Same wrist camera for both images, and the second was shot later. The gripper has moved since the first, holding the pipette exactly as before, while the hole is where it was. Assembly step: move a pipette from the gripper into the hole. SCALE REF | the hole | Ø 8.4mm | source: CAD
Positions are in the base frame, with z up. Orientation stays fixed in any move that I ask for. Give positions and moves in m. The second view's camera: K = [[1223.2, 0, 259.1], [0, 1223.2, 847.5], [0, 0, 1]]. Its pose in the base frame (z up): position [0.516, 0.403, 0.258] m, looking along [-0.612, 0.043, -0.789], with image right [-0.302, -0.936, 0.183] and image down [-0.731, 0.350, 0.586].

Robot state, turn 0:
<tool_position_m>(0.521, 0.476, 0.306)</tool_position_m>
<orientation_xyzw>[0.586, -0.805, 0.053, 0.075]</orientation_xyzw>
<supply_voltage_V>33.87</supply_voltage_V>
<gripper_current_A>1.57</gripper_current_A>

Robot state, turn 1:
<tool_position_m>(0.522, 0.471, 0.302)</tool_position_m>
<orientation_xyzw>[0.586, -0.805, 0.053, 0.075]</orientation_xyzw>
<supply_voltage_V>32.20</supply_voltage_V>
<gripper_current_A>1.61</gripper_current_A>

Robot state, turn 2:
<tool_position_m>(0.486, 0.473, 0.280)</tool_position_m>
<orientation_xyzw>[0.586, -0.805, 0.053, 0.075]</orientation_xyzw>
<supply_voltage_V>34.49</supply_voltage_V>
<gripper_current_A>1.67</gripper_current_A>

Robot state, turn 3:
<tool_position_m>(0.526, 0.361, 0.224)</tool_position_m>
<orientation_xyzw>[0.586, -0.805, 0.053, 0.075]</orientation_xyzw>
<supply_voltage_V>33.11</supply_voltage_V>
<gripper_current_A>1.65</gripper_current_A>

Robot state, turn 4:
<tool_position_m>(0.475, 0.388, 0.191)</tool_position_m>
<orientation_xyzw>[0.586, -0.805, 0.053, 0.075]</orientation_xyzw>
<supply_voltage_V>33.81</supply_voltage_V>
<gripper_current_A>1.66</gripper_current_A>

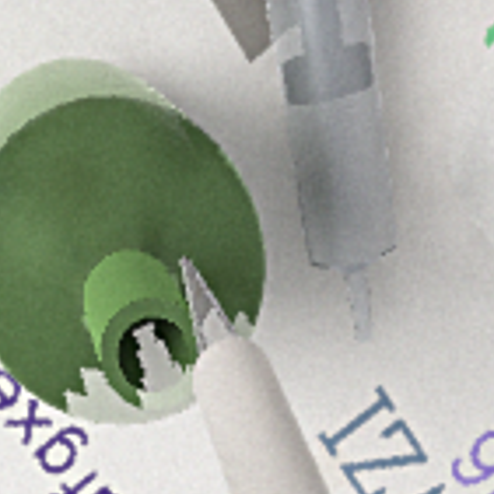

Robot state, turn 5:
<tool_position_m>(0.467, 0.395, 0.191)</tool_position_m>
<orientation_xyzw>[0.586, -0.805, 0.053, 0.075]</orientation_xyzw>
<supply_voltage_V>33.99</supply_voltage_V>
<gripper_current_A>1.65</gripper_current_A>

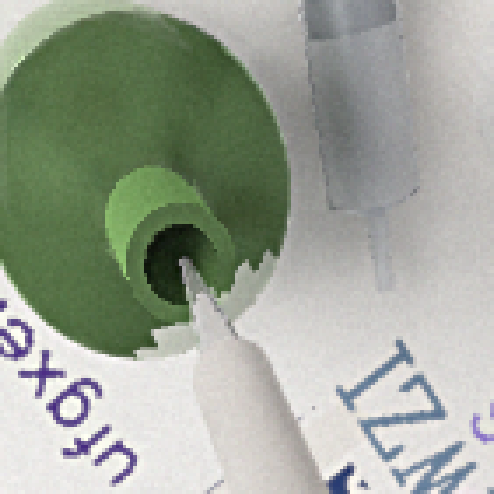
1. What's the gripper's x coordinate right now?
0.467 m
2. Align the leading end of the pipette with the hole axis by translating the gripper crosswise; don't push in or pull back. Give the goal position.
(0.466, 0.395, 0.191)
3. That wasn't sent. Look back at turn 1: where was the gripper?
(0.522, 0.471, 0.302)
